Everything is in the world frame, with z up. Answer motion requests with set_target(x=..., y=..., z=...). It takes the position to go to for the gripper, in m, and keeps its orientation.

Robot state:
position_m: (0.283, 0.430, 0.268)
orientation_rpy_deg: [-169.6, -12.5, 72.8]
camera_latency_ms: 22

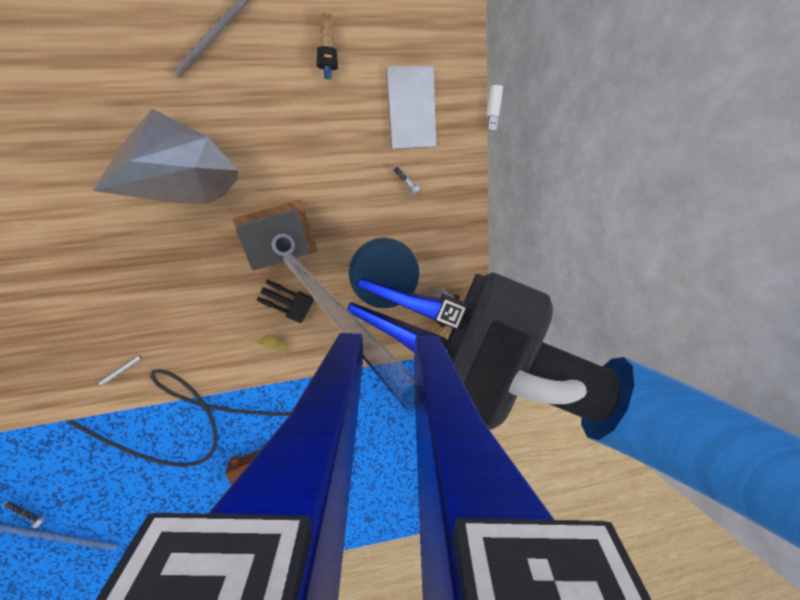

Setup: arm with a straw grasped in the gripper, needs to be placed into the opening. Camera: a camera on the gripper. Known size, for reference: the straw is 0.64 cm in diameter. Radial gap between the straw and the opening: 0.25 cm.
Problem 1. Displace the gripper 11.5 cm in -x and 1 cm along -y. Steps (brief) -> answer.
Now at (0.283, 0.430, 0.268)
Move by (-0.115, -0.010, 0.000)
x: 0.283 - 0.115 = 0.168
y: 0.430 - 0.010 = 0.420
z: 0.268 + 0.000 = 0.268
=> set_target(x=0.168, y=0.420, z=0.268)

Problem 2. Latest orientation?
[-169.6, -12.5, 72.8]
